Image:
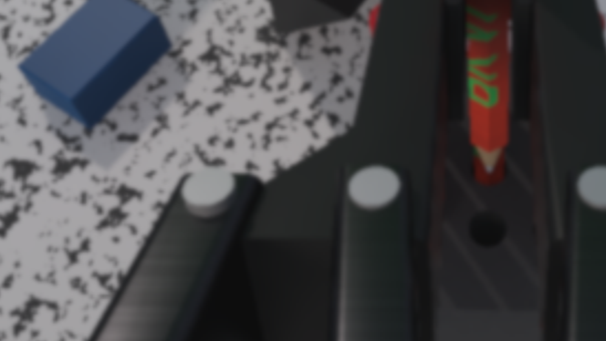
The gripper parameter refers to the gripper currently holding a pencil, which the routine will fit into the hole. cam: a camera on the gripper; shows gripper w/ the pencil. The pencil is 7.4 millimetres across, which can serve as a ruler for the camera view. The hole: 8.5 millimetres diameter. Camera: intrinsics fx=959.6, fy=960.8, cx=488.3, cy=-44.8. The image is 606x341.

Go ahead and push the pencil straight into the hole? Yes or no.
Yes. It's lined up and straight, so slide it straight in.
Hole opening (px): (487, 228)
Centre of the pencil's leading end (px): (489, 170)
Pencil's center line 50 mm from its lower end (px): (489, 31)
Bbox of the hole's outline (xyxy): [468, 210, 506, 247]
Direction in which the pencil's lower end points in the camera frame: [0.00, 0.60, 0.80]
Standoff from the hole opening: 29.6 mm
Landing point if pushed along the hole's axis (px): (489, 228)
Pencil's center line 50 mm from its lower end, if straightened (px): (489, 29)
